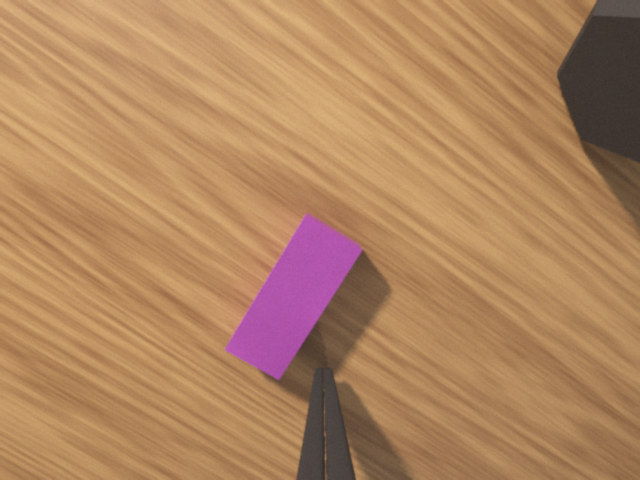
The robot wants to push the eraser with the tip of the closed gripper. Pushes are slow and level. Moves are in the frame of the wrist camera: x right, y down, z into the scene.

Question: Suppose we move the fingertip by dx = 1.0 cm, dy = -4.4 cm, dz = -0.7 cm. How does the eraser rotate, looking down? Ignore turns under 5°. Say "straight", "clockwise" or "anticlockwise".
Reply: anticlockwise
